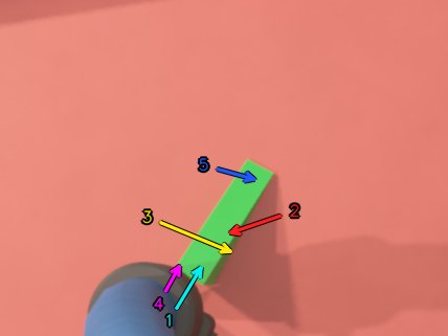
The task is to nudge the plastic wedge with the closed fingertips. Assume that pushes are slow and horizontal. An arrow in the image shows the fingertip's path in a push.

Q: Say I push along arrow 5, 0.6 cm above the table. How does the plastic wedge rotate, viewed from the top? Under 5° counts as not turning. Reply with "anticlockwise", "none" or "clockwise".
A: clockwise
